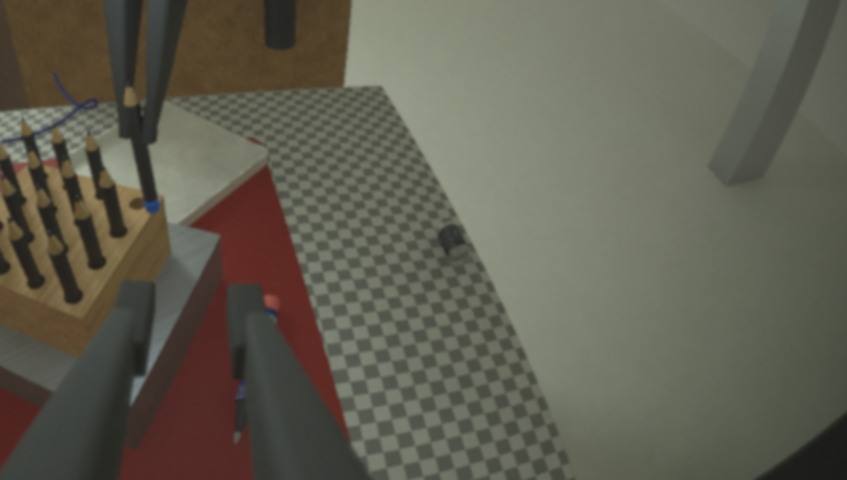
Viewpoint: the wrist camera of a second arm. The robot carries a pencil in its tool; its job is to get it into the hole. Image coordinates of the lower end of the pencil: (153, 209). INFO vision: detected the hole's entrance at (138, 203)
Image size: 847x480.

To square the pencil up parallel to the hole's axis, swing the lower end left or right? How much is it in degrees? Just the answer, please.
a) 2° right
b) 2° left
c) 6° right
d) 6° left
b
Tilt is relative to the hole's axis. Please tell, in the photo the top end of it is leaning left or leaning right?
left
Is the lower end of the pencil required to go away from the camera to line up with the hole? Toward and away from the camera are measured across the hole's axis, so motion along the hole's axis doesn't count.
Yes
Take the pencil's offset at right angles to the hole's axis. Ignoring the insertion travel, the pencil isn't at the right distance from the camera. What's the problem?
It's too close to the camera.
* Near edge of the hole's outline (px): (139, 209)
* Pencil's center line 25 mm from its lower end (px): (146, 180)
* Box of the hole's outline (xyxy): [128, 197, 147, 209]
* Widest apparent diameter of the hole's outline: 18 px
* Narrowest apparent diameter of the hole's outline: 12 px
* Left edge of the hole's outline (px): (128, 205)
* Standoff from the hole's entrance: 0.3 mm
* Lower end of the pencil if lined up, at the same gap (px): (137, 203)
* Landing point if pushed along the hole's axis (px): (153, 209)
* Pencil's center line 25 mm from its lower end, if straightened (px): (148, 180)
